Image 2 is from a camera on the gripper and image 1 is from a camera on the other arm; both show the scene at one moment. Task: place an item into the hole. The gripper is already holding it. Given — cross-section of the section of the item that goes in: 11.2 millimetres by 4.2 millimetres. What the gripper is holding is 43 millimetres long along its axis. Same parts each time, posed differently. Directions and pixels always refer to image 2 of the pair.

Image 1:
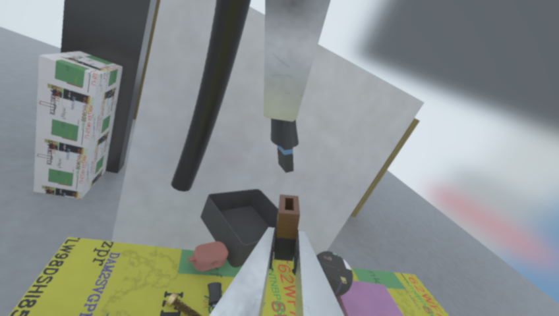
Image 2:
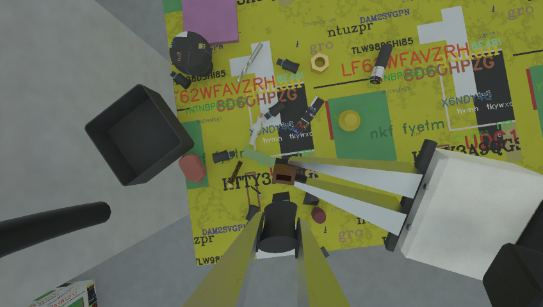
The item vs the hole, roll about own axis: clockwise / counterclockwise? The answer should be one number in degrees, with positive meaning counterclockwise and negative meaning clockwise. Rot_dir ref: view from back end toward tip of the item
20

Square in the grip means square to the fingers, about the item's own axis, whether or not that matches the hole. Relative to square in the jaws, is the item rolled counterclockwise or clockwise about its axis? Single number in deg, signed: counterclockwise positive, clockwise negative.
20
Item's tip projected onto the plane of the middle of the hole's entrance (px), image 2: (282, 182)

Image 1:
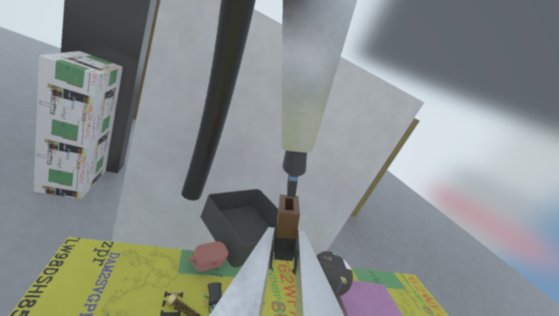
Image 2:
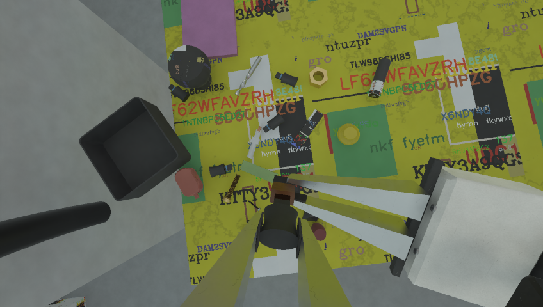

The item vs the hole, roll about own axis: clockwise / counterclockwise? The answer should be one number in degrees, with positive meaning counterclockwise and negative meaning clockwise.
0

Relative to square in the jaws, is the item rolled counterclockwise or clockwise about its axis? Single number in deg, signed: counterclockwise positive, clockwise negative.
0
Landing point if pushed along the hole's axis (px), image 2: (282, 197)

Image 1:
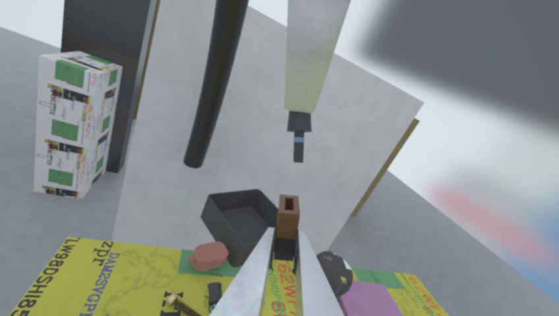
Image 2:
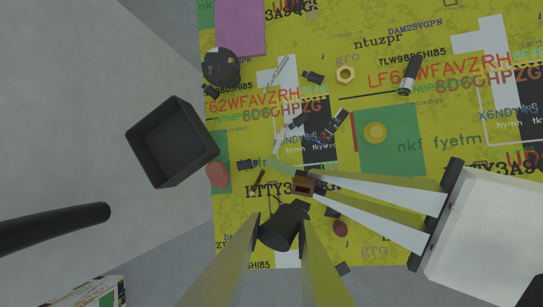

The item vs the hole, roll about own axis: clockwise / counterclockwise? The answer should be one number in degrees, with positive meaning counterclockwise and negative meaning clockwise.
-1

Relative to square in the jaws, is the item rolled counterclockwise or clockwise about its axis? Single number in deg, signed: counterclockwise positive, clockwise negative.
0
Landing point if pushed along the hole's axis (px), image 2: (305, 188)

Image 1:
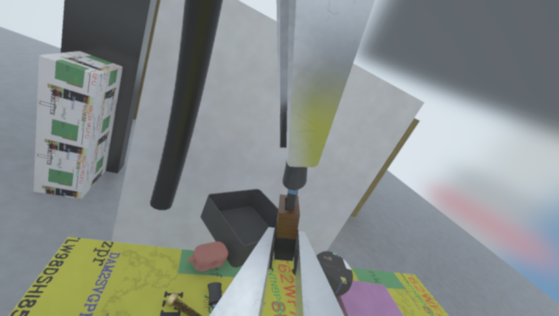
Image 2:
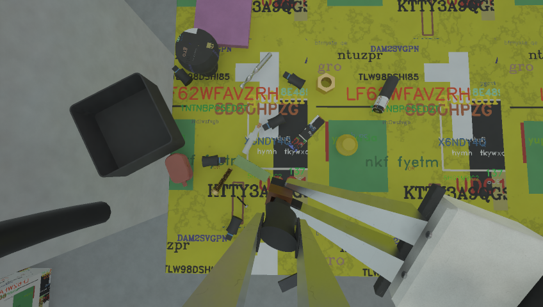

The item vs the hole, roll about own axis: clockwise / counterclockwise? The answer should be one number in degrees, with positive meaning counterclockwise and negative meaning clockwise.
-11

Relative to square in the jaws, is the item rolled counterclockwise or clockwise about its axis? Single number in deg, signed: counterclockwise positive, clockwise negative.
-20
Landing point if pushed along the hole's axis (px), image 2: (281, 201)

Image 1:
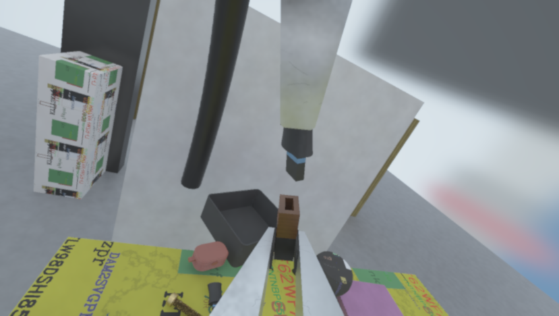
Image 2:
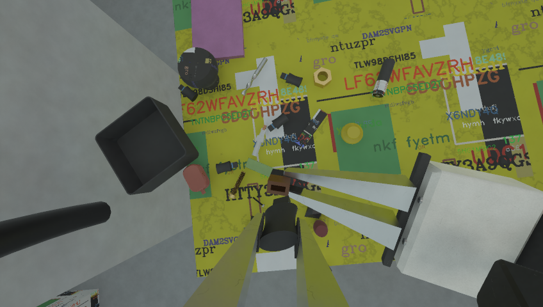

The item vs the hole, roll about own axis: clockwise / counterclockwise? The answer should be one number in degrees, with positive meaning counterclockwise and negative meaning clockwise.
25

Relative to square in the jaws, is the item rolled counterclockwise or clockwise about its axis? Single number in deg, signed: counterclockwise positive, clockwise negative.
25
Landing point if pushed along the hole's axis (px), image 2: (284, 189)

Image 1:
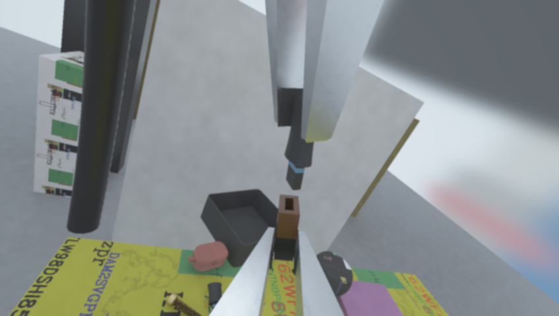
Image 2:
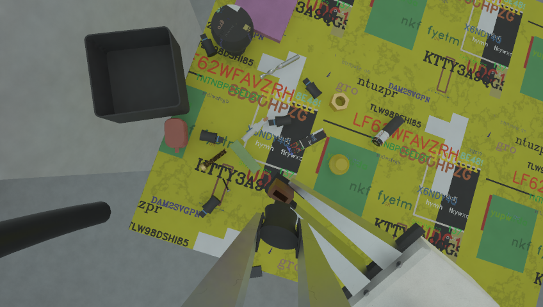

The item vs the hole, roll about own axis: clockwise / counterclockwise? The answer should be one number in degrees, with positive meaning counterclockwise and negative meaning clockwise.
17

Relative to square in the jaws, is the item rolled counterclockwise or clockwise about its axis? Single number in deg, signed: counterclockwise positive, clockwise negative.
-11
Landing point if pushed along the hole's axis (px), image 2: (282, 197)
